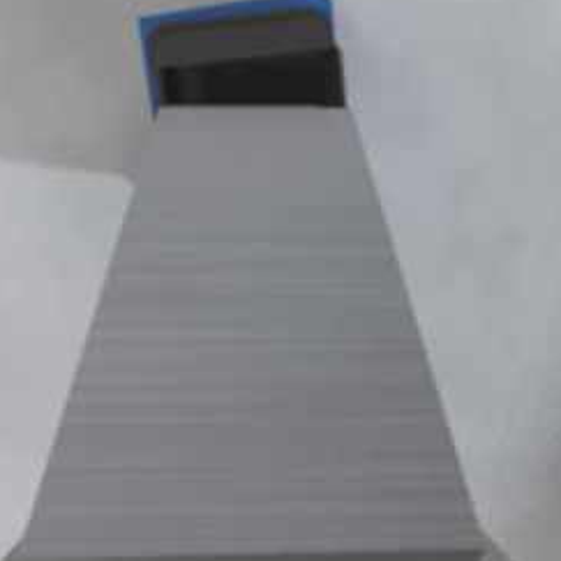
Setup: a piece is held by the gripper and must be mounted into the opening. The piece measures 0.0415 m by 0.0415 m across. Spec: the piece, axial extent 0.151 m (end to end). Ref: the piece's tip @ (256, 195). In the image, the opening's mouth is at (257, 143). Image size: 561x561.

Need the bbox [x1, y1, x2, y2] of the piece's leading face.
[165, 110, 345, 275]
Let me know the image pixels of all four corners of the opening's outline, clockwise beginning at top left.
(156, 68), (336, 47), (351, 214), (181, 236)
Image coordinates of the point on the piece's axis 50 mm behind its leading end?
(255, 289)
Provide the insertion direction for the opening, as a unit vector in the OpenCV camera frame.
[-0.13, -0.33, 0.93]
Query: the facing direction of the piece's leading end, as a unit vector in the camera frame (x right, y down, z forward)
[-0.06, -0.35, 0.94]
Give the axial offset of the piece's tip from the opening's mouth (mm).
28 mm
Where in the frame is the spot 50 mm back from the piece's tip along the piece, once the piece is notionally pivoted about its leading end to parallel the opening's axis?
(275, 284)
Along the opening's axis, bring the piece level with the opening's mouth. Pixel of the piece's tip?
(248, 159)
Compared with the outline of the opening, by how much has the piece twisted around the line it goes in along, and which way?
Clockwise, 6°.
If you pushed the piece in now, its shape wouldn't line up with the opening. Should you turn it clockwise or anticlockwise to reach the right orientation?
Turn it anticlockwise.
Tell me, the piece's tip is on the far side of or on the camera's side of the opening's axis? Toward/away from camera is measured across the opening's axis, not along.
far side
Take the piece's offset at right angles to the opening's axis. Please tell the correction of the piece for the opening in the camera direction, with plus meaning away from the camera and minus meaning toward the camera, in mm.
-3 mm
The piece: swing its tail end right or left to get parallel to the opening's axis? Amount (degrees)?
right, 4 degrees
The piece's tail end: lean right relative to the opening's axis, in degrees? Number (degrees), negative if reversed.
-4
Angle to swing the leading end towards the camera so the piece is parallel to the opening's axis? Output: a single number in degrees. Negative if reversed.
0
